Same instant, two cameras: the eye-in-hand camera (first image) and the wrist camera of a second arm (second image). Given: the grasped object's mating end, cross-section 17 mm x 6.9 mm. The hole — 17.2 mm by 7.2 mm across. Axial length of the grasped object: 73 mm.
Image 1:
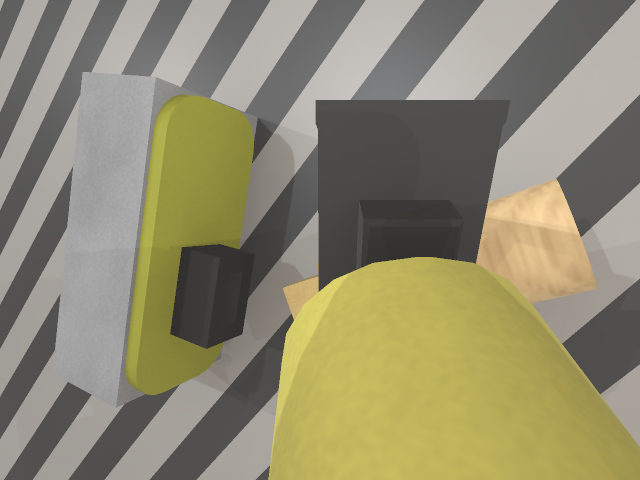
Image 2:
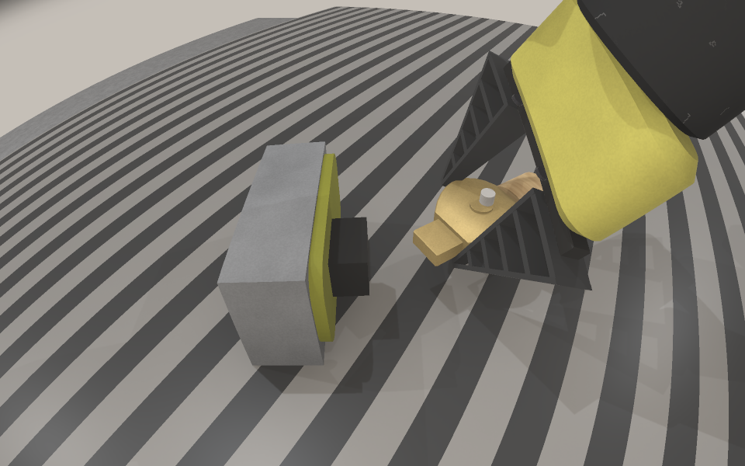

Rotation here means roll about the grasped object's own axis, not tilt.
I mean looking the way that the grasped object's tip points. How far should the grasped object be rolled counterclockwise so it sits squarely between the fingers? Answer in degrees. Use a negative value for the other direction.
19
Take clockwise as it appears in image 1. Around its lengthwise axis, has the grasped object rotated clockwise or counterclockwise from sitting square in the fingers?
clockwise
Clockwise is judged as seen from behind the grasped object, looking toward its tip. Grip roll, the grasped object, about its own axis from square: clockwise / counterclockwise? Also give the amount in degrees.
19° clockwise
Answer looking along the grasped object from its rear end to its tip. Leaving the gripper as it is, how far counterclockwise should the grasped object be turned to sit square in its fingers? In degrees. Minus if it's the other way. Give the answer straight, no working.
19
